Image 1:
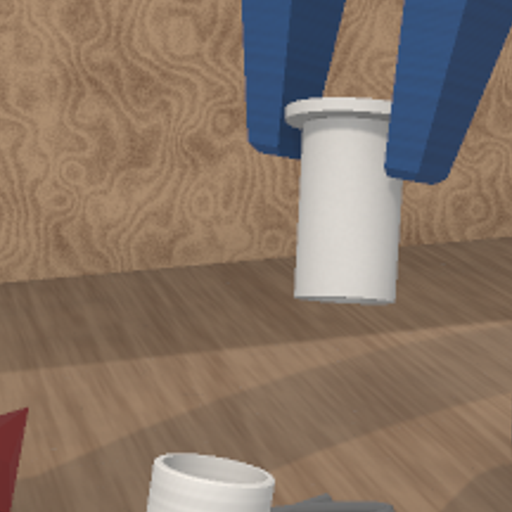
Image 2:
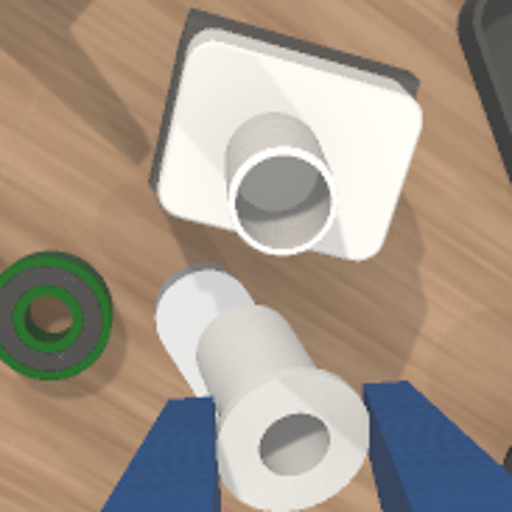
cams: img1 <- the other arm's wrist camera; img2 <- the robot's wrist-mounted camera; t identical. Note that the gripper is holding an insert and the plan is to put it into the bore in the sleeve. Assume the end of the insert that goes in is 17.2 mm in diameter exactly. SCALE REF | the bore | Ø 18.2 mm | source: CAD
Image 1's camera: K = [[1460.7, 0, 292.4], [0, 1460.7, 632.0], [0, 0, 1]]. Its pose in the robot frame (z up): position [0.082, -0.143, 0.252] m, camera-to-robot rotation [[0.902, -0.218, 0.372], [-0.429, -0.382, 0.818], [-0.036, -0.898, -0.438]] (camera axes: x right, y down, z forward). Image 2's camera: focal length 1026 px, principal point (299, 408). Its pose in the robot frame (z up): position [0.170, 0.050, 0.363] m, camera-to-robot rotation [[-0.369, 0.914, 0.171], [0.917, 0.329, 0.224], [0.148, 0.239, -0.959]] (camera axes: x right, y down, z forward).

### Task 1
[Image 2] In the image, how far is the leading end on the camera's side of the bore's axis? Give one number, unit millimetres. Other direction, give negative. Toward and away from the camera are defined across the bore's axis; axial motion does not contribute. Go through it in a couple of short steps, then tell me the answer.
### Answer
Image 2: leading end at (246, 351), bore at (283, 203)
Image 1: leading end at (344, 300), bore at (215, 468)
Let g be the gap along the axis, d the offset away from image 2's camera, and s the offset to the right in image 2
s ≈ -10.5 mm
In image 2 it looks 22.4 mm out along the axis: 0.29 g + 0.95 d + 0.09 s = 22.4
In image 1 it looks 31.8 mm out along the axis: 0.98 g + 0.17 d + 0.12 s = 31.8
Solving: g = 31.1 mm, d = 15.1 mm
Answer: -15.1

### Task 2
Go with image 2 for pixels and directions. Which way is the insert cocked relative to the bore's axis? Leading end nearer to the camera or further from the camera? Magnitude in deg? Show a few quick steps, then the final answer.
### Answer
Leading end at (246, 351)
30 mm back along its center line: (293, 442)
If it were straight, that would be at (254, 439)
The difference has a component of 11.2 px further from the camera
At about 6.03 px/mm, that's 11.2 / 6.03 = 1.9 mm
Its rear end leans asin(1.9 / 30) = 4° that way, so its leading end points nearer to the camera
Answer: 4° nearer

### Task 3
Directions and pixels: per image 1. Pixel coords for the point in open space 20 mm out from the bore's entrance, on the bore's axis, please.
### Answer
(234, 352)

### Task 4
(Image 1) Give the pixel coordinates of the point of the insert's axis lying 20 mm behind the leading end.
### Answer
(351, 178)

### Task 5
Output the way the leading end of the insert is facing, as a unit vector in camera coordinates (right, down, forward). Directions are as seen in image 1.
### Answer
[-0.05, 0.99, 0.16]

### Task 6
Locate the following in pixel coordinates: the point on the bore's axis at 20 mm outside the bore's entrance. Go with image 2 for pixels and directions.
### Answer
(291, 237)

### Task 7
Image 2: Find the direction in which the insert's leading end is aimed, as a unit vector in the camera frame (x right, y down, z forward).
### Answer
[-0.27, -0.49, 0.83]

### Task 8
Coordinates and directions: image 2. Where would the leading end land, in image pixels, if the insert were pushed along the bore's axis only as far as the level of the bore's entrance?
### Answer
(240, 284)

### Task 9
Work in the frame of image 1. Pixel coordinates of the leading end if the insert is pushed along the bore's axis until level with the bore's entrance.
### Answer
(311, 477)

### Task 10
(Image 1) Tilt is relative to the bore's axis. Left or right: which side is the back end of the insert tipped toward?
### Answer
Left

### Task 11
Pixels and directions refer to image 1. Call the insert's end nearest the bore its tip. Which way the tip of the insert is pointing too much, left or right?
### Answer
It points too much to the right.
